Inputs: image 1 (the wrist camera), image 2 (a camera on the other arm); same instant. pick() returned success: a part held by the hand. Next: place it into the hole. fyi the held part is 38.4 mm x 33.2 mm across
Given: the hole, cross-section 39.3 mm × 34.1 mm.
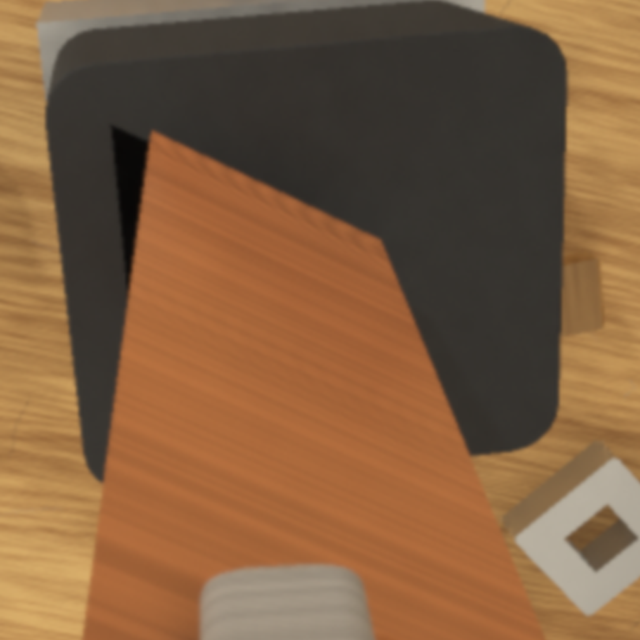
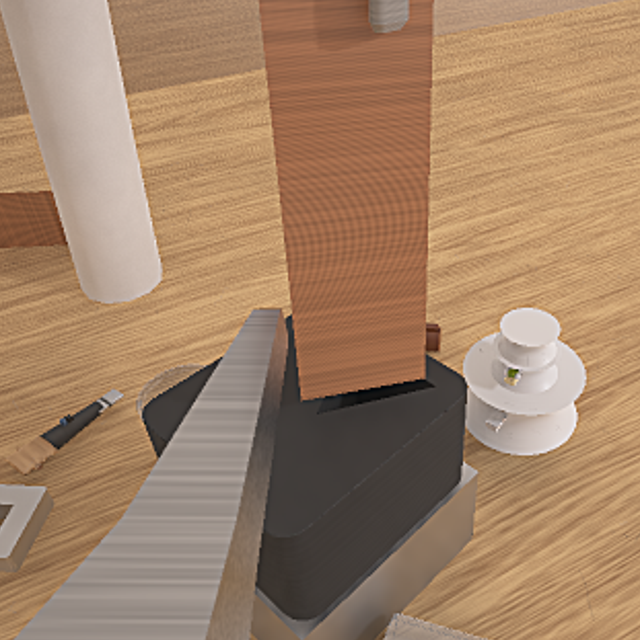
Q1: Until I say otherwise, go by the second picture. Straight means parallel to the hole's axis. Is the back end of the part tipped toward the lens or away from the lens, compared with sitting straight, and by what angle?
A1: Away from the lens, 6°

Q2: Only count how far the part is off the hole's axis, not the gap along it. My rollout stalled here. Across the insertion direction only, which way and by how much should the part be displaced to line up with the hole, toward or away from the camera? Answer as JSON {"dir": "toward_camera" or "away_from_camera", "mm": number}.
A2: {"dir": "away_from_camera", "mm": 4}

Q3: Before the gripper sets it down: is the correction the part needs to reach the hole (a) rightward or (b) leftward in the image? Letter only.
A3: a

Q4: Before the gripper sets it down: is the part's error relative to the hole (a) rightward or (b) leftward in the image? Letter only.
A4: b
